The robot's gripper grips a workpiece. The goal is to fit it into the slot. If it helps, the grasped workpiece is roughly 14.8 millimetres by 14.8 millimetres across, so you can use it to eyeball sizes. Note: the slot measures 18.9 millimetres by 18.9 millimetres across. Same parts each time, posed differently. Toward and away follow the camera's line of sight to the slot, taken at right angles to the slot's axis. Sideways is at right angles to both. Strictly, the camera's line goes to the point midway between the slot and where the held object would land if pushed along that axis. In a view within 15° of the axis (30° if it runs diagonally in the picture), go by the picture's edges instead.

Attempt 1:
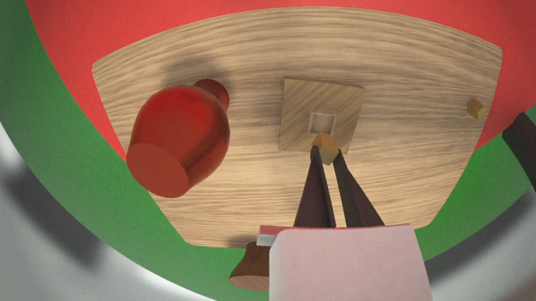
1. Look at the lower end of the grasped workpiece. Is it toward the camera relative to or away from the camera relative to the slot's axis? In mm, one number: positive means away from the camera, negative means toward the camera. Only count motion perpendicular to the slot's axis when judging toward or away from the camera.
8
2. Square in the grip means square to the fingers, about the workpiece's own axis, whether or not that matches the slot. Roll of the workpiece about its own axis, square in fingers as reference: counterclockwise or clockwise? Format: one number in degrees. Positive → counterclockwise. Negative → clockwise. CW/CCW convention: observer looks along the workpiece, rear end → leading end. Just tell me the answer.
-12
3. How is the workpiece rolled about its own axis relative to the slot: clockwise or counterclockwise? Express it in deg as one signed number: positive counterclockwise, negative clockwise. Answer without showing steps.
-18
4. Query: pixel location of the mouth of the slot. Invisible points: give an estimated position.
(322, 125)

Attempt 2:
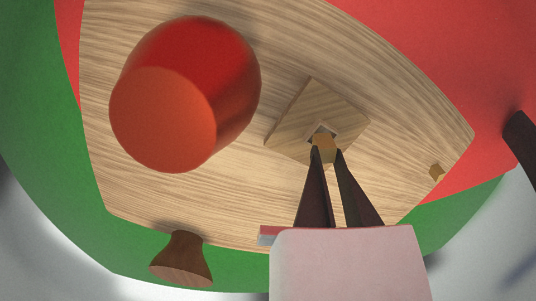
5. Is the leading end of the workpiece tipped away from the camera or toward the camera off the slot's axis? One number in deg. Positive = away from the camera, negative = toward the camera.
2
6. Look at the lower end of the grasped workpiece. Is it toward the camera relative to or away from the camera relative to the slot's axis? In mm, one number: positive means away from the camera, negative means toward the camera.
1
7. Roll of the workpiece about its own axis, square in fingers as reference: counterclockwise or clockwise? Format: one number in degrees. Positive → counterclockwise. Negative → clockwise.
13
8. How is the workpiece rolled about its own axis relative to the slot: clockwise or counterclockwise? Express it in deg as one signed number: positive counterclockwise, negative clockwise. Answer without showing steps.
35
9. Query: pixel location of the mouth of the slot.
(322, 138)

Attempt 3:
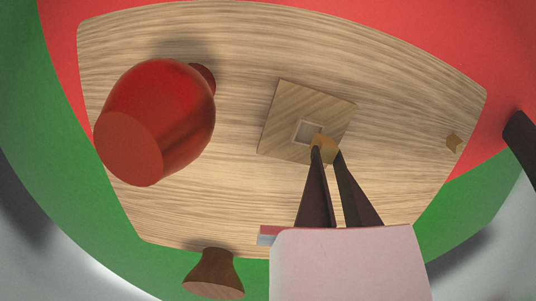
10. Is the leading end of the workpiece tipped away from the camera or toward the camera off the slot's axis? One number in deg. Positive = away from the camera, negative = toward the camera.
3
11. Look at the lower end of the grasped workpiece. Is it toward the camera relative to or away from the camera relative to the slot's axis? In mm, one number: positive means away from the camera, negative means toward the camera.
10
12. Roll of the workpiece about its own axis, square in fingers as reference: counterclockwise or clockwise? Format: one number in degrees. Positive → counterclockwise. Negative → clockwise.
-8
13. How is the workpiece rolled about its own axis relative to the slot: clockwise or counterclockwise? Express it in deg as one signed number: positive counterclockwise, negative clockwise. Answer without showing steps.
-1
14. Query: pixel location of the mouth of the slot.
(308, 134)

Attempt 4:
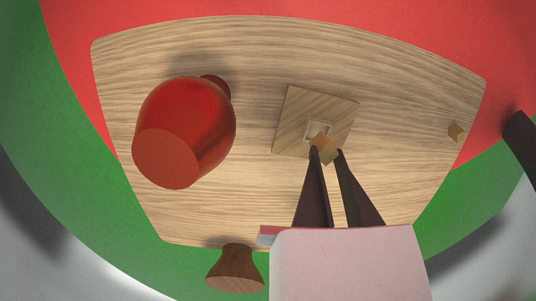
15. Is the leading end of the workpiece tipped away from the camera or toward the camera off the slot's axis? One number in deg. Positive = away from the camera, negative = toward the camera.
2
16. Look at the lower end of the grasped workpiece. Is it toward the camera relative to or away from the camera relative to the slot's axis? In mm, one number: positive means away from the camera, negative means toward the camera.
-2
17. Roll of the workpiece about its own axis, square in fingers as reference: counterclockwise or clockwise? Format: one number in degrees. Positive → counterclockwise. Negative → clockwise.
-32
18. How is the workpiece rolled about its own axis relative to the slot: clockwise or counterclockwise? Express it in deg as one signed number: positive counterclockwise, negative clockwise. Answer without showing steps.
-29
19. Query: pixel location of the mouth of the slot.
(317, 133)

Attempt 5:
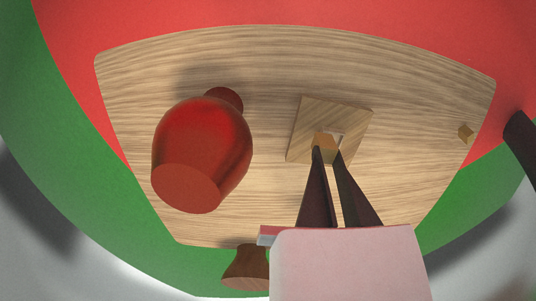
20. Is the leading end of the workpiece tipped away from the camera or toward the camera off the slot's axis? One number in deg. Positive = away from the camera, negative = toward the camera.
-1
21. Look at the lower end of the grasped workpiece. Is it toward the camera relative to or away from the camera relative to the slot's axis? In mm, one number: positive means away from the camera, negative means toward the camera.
-15
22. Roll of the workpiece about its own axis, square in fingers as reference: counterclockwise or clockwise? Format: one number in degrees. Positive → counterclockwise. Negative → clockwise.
0
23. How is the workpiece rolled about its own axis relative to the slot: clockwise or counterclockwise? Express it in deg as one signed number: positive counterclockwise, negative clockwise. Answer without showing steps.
0
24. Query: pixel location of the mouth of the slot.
(331, 142)

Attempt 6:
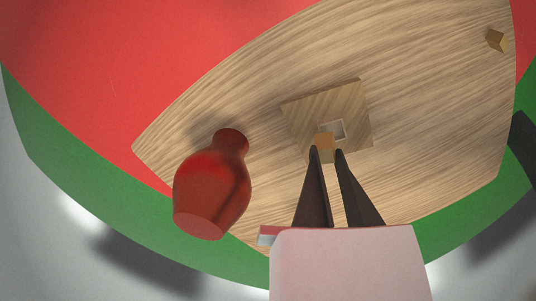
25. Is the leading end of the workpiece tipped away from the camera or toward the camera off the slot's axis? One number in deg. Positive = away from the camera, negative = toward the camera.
-1
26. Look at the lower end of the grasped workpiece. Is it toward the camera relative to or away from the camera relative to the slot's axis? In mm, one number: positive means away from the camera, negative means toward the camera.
0
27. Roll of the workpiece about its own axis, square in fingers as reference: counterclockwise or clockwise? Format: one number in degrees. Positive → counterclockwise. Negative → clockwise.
32
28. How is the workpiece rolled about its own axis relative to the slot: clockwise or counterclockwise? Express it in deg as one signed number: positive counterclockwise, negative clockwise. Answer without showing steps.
-3
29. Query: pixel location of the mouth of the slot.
(333, 132)

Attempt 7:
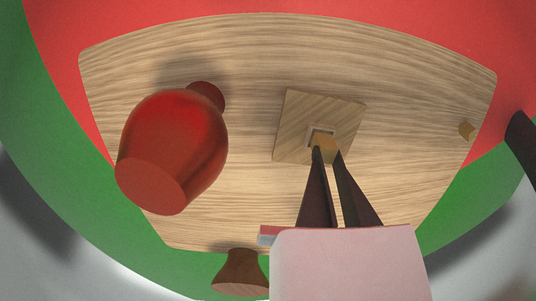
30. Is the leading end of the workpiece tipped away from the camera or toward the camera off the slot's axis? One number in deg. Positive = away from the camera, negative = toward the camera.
0
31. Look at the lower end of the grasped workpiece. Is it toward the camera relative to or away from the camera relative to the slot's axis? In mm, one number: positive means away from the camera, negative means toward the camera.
0
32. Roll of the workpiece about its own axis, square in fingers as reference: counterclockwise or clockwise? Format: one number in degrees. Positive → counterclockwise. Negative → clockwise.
0
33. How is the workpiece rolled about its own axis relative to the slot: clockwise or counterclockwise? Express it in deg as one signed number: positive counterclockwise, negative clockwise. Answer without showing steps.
0
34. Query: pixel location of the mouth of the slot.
(320, 139)

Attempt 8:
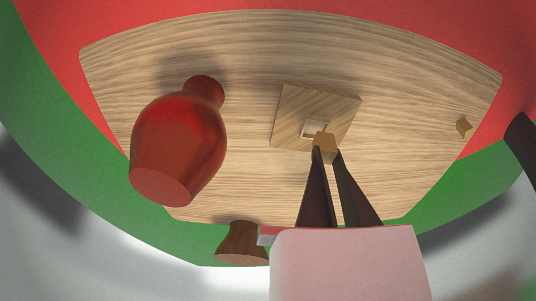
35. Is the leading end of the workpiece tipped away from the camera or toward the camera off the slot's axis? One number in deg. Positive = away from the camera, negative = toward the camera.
1
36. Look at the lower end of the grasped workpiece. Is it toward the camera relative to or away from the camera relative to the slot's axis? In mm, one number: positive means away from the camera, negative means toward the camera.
-2
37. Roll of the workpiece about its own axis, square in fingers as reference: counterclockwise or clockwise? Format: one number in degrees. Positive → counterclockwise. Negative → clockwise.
0
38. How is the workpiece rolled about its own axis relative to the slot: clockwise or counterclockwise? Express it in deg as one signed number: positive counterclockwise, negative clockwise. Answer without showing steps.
0
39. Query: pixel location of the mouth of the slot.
(314, 130)
